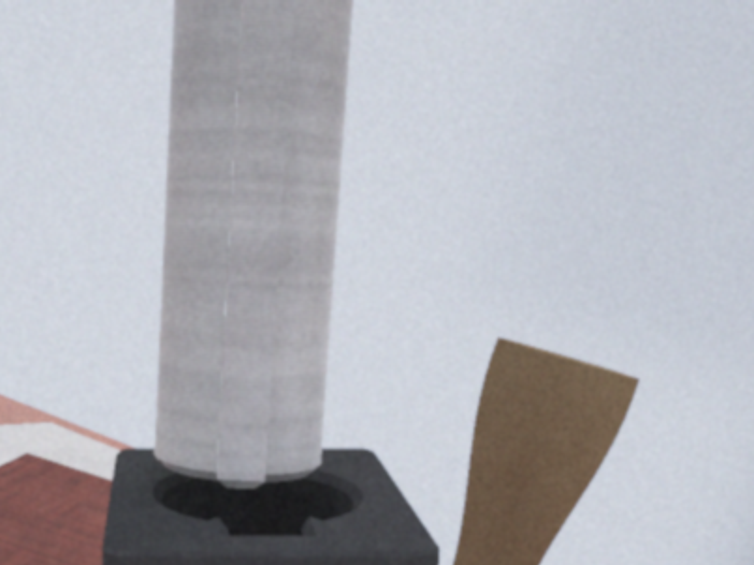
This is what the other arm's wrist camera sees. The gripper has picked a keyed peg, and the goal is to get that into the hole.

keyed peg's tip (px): (236, 465)
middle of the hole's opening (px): (257, 491)
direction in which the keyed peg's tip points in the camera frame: [-0.04, 0.98, 0.19]
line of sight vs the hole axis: 73°
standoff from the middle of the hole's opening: 2.2 mm
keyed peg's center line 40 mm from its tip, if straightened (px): (243, 88)
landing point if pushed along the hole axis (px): (236, 484)
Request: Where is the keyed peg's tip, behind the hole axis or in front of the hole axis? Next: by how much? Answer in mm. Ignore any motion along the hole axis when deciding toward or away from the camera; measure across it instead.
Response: behind, 2.5 mm
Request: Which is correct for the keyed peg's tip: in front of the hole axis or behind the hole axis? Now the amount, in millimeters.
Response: behind, 2.5 mm
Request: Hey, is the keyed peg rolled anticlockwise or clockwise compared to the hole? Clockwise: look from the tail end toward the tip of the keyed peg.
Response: clockwise
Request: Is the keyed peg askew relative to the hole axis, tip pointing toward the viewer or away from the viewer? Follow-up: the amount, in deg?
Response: toward, 4°
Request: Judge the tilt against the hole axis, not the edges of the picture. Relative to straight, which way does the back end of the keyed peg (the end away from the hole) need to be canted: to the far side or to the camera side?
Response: Camera side
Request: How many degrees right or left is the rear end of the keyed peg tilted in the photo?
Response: 2° right.
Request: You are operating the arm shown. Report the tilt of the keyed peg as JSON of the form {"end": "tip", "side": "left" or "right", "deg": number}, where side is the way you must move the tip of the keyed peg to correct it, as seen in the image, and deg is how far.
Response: {"end": "tip", "side": "right", "deg": 2}
